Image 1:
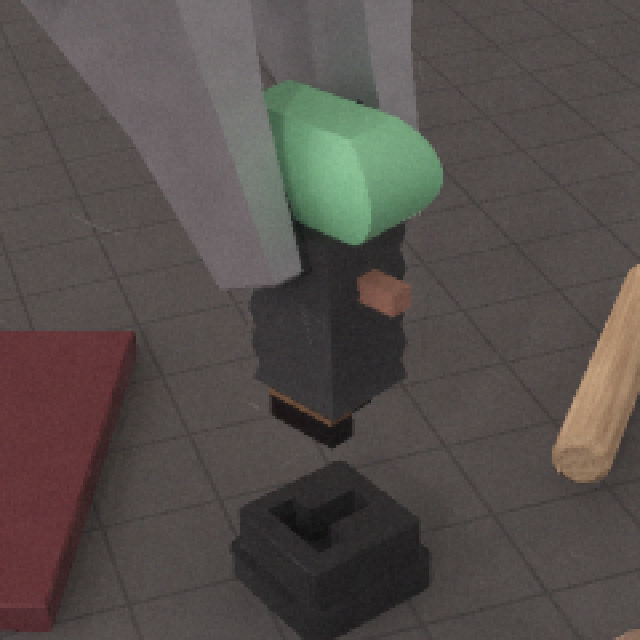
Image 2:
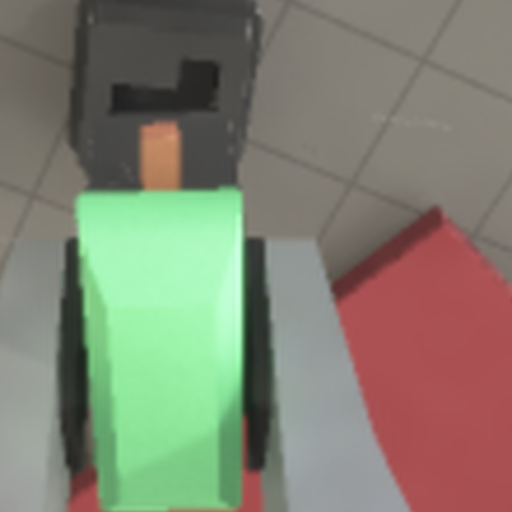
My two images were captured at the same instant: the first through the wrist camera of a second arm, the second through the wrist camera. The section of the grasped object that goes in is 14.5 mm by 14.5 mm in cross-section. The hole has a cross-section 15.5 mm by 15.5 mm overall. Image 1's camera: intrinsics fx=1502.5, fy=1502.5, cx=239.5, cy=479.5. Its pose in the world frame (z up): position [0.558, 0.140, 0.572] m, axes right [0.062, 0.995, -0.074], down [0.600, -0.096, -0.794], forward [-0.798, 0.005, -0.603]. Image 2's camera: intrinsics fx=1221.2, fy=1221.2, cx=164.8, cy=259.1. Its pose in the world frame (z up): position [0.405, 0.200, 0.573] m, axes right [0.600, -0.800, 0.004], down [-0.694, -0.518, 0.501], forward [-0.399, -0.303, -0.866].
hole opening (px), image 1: (327, 513)
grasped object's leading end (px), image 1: (332, 415)
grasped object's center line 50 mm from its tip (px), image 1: (319, 139)
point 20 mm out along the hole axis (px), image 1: (323, 422)
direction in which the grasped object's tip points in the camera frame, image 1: [0.07, 0.79, 0.60]
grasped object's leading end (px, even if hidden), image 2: (164, 156)
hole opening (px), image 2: (162, 106)
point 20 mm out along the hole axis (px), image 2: (163, 164)
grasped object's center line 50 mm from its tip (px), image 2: (165, 377)
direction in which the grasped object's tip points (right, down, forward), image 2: [0.00, -0.50, 0.87]
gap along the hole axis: 0.0227 m
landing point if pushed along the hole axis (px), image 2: (163, 90)
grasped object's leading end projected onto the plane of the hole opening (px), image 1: (336, 520)
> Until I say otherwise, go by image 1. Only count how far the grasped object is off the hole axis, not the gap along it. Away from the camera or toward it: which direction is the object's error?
Toward the camera.
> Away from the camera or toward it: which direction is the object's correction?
Away from the camera.
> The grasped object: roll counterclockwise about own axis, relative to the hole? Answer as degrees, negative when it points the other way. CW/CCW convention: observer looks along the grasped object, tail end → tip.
8
